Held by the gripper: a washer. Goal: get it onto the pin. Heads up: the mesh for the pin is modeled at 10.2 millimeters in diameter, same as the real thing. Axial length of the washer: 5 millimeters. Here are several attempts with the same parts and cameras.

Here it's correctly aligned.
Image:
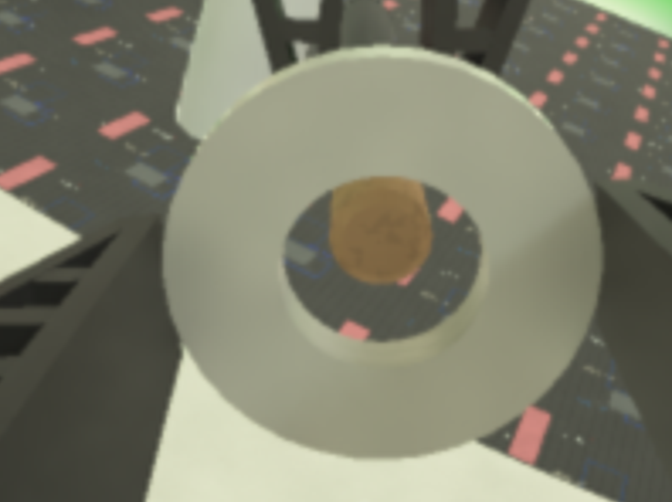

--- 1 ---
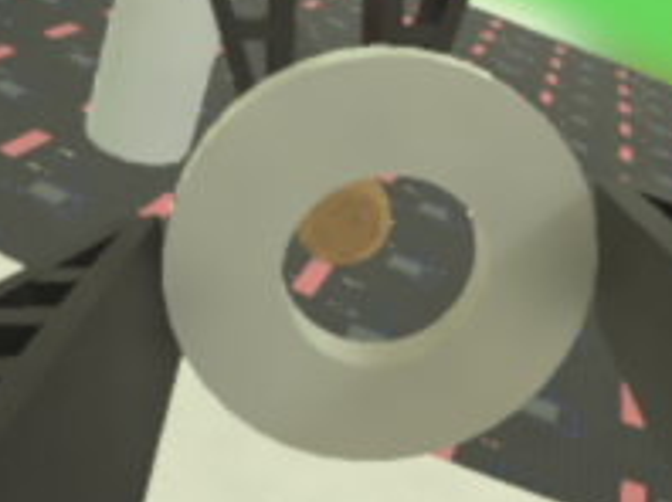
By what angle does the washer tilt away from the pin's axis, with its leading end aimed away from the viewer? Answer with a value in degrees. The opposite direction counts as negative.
0
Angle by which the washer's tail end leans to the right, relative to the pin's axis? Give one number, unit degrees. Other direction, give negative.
0
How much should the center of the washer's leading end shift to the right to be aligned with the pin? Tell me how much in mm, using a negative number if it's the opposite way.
-2.2
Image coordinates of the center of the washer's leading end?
[378, 254]
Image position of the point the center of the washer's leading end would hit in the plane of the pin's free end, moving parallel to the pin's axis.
[366, 220]

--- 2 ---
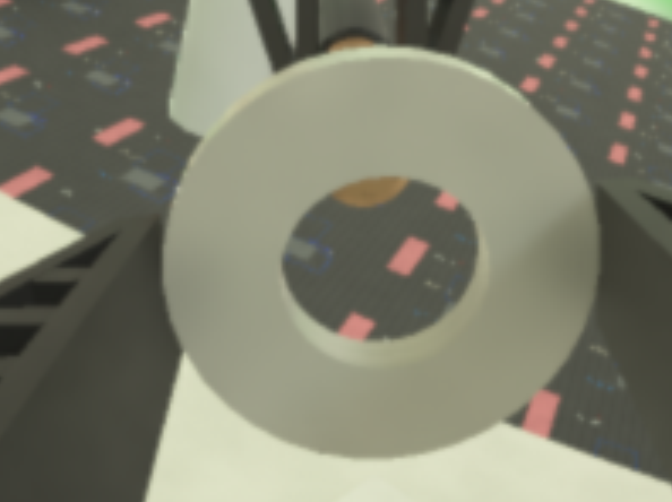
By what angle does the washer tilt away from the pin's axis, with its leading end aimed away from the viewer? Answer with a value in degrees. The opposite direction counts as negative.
-1
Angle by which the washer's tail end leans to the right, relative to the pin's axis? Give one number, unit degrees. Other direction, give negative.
3
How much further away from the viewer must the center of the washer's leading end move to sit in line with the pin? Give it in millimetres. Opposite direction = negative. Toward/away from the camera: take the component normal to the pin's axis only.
-6.6
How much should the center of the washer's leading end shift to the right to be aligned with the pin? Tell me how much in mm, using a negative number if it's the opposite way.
-0.5
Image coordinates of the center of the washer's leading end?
[380, 253]
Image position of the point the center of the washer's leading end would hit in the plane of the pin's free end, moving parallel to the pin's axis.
[376, 223]

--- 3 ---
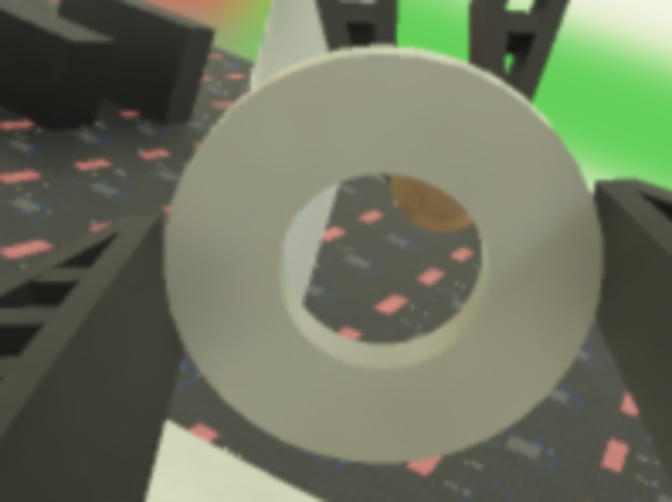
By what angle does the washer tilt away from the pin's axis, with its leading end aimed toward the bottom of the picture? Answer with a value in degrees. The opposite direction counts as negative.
-10
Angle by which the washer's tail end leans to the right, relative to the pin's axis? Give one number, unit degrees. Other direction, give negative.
-1
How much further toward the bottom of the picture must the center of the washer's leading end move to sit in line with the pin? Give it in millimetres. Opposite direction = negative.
-6.5
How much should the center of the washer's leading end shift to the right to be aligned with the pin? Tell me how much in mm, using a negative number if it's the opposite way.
6.1
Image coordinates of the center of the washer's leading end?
[383, 254]
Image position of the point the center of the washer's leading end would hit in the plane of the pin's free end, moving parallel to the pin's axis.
[382, 248]

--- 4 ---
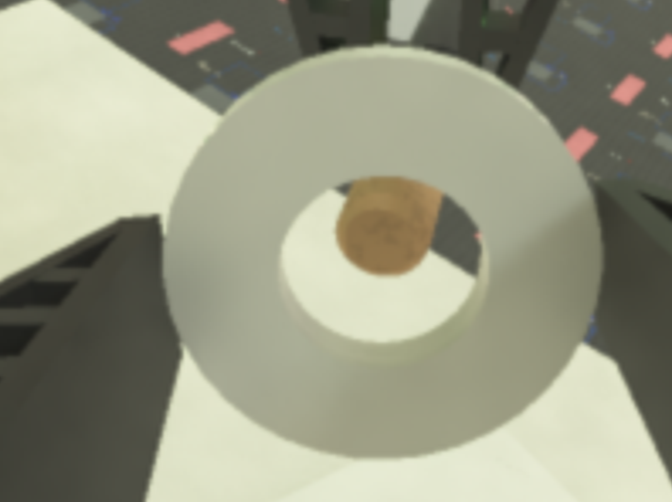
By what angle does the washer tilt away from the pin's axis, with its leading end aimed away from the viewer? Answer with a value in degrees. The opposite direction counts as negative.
11
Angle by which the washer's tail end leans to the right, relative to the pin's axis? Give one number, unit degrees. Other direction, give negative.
9
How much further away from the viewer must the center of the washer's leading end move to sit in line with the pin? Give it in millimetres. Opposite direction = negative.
3.9
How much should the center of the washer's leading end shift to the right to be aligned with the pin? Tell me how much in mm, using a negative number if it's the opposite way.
-0.6
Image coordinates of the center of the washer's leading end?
[382, 253]
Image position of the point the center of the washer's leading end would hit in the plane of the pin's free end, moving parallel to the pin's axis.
[396, 213]

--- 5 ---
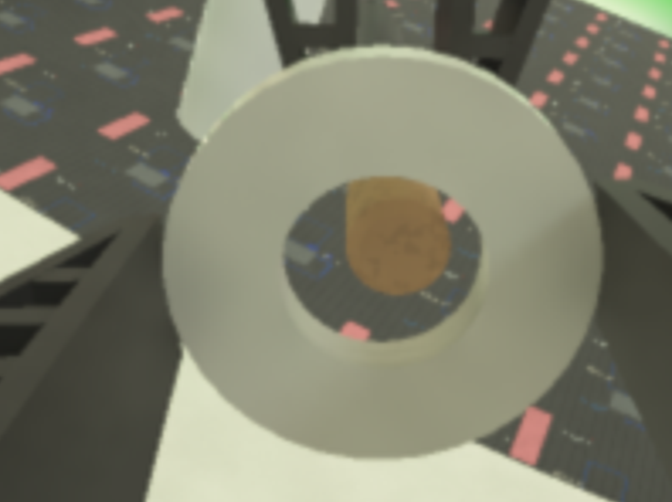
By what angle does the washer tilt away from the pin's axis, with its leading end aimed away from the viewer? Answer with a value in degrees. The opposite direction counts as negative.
0
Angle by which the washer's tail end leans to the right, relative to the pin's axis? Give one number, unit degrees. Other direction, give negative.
0
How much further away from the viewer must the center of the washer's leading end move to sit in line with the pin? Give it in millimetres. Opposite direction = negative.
0.5
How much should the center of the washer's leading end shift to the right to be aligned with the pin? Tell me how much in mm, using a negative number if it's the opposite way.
1.6
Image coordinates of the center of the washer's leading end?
[382, 253]
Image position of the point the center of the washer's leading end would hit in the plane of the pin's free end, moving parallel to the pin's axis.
[381, 248]

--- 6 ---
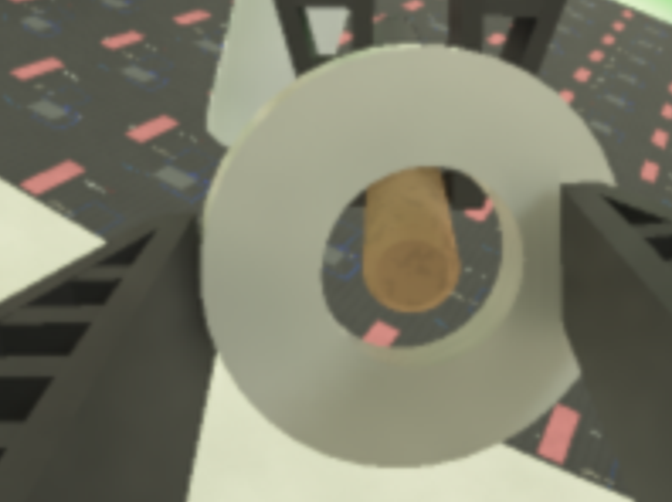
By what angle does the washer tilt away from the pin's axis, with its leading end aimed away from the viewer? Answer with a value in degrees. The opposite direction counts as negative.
6
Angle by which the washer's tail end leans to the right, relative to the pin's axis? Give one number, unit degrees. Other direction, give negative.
14
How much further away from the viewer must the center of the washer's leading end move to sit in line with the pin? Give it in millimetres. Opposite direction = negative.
5.3
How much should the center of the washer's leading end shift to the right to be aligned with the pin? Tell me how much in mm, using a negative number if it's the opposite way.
0.1
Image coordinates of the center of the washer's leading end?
[409, 254]
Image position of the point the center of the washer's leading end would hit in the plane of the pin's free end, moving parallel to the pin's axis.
[407, 226]

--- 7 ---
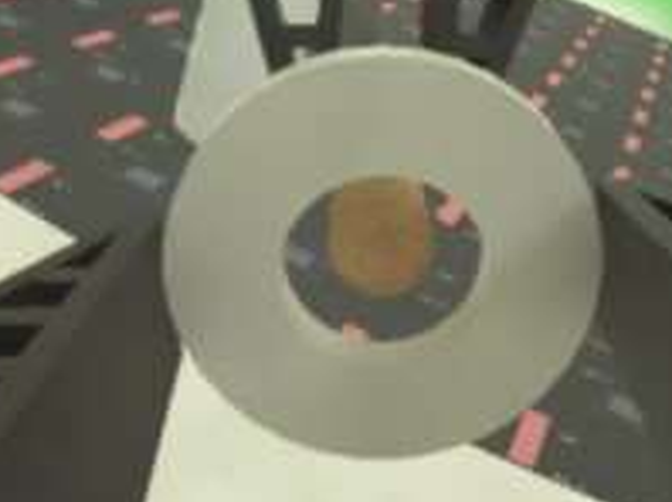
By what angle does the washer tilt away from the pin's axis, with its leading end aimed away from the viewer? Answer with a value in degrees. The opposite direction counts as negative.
0
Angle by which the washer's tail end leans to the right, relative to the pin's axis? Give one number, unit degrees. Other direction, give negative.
0
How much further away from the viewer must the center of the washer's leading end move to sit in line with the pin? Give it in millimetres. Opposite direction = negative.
0.3
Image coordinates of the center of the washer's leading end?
[382, 253]
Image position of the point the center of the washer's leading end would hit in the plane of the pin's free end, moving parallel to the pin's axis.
[381, 249]
